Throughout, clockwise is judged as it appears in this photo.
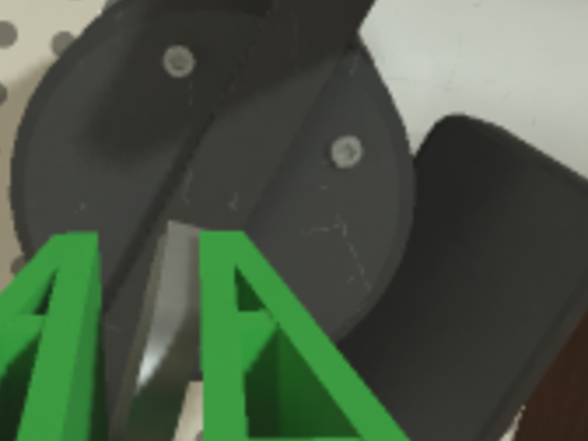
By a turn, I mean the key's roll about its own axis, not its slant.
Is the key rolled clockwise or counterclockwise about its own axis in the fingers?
Clockwise

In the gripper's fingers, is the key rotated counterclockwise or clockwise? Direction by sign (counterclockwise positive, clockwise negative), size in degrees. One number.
-15.9

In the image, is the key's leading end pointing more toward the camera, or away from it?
Away
